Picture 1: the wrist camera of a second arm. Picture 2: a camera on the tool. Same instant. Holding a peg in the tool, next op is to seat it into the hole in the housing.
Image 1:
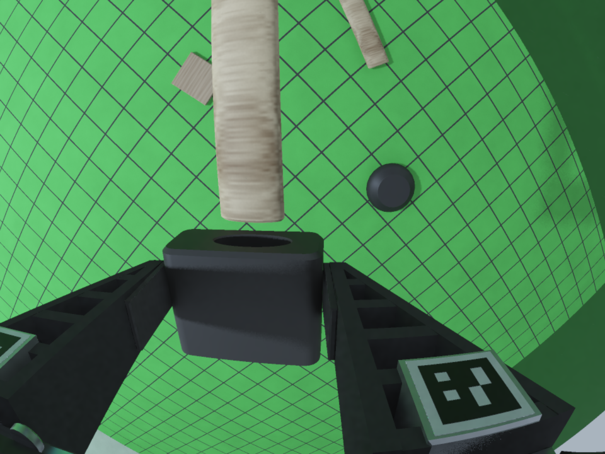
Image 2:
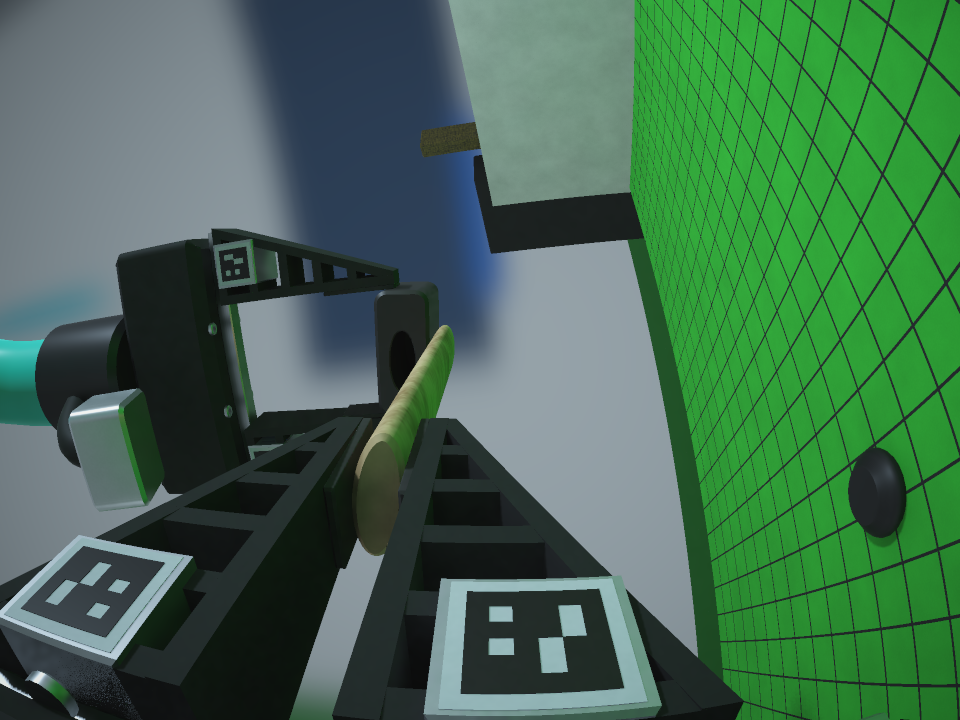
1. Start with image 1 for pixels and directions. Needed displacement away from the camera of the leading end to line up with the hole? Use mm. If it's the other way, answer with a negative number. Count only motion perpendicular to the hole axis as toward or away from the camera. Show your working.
Image 1: leading end at (252, 219), hole at (251, 240)
Image 2: leading end at (442, 355), hole at (402, 362)
Let g be the gap along the axis, d the offset away from image 1's camera, and s the offset to the right in image 1
s ≈ 0.5 mm
In image 1 it looks 6.9 mm out along the axis: 0.94 g + 0.35 d = 6.9
In image 2 it looks -10.1 mm out along the axis: 0.28 g - 0.73 d + 0.63 s = -10.1
Solving: g = 1.8 mm, d = 14.9 mm
Answer: -14.9

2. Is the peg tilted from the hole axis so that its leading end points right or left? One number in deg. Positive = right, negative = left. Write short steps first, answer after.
Leading end at (252, 219)
50 mm back along its center line: (244, 65)
If it were straight, that would be at (247, 65)
The difference has a component of 3.3 px left
At about 3.22 px/mm, that's 3.3 / 3.22 = 1.0 mm
Its rear end leans asin(1.0 / 50) = 1° that way, so its leading end points right
Answer: 1

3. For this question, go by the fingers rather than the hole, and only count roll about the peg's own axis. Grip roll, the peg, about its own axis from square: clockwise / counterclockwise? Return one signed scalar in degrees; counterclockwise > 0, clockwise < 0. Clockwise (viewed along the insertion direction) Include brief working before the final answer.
Across its leading end, its midline runs from (225, 218) to (280, 220)
Square in the fingers, that would run from (223, 219) to (281, 219)
So it's rolled about 9° clockwise
Answer: -9

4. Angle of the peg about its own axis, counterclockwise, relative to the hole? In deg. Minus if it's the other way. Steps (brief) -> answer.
Across its leading end, its midline runs from (225, 218) to (280, 220)
Matched to the hole, that would run from (223, 219) to (281, 219)
So it's rolled about 9° clockwise
Answer: -9

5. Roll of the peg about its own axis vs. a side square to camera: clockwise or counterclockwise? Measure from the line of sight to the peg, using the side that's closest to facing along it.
clockwise
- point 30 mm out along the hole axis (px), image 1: (247, 136)
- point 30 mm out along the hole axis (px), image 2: (387, 384)
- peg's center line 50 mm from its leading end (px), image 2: (425, 392)
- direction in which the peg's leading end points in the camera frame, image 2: [0.02, -0.21, 0.98]
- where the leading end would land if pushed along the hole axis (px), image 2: (442, 354)
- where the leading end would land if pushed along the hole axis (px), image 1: (252, 224)
